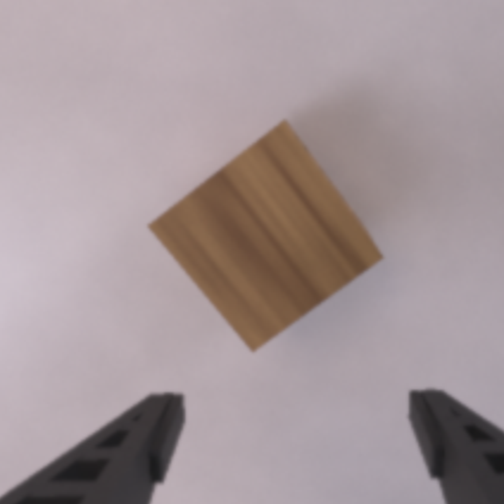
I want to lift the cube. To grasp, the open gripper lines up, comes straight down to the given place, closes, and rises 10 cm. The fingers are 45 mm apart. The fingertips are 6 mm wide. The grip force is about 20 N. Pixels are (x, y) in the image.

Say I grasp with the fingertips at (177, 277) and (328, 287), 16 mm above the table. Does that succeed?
No.
